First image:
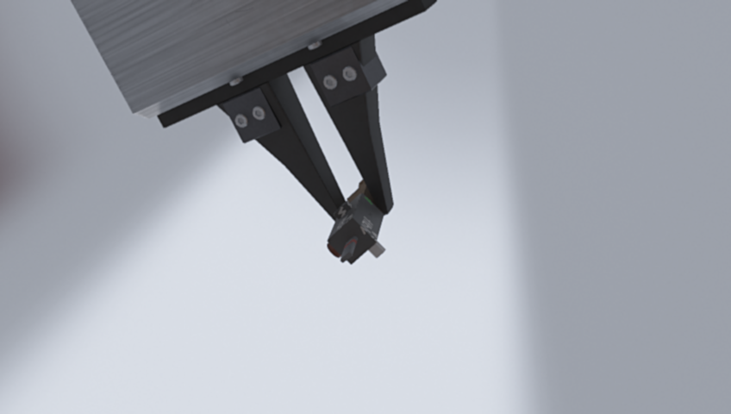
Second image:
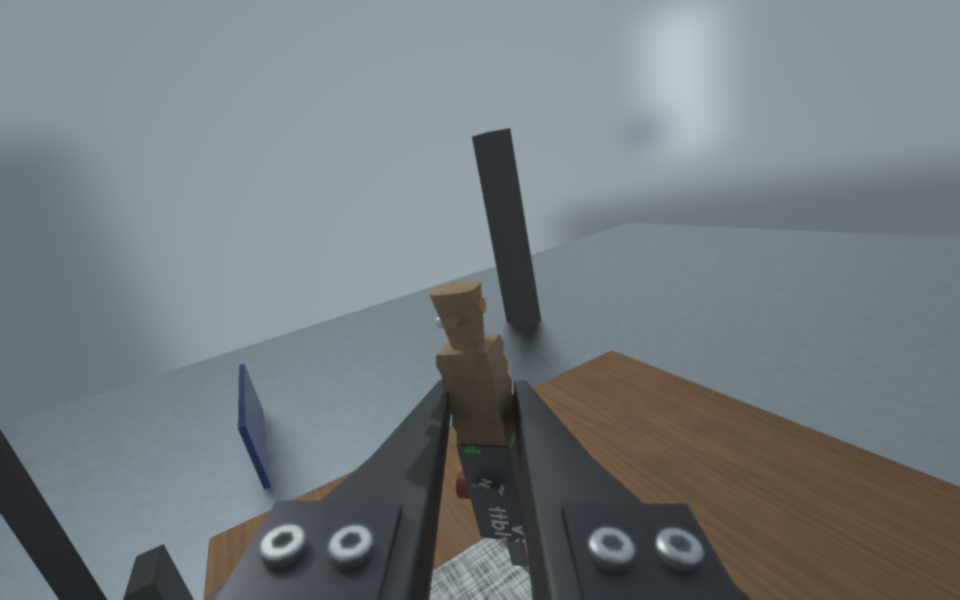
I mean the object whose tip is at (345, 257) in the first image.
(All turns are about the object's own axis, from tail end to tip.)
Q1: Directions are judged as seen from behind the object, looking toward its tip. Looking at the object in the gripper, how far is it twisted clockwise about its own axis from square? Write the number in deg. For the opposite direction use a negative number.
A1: 19
